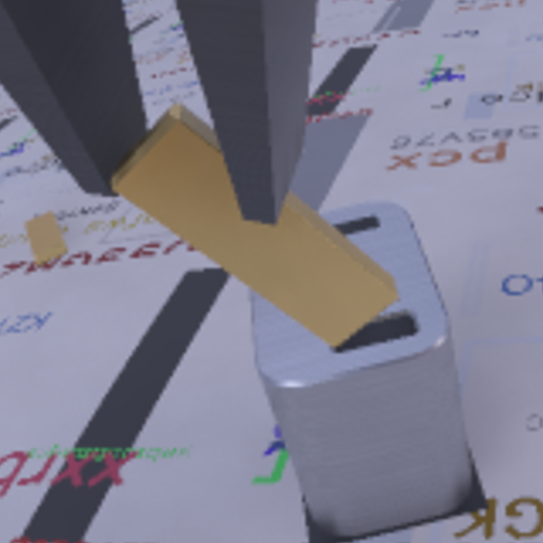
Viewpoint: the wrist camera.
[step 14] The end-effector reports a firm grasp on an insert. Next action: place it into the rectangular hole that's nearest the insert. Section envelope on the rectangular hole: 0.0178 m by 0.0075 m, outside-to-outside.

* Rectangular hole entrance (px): (373, 330)
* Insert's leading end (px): (366, 315)
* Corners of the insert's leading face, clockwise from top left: (335, 330), (395, 282), (400, 300), (338, 348)
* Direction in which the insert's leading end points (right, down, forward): [0.64, 0.44, 0.63]
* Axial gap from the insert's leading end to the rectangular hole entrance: 14.2 mm
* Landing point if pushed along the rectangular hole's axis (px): (379, 370)
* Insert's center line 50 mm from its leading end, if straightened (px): (309, 71)
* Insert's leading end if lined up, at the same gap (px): (360, 277)
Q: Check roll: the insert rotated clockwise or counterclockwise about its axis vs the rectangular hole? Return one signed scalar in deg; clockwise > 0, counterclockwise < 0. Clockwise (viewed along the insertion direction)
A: 2.3
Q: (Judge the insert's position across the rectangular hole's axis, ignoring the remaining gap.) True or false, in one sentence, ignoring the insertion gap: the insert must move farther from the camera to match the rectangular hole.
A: True, it must move farther from the camera.
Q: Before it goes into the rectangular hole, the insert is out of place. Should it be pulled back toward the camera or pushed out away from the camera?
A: Pushed out
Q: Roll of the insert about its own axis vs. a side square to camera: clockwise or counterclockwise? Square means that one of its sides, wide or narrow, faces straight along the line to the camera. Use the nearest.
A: Clockwise
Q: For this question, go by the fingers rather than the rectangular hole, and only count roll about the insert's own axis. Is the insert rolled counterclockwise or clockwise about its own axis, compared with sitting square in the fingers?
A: Counterclockwise
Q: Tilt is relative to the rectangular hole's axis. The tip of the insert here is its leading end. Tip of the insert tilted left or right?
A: Right
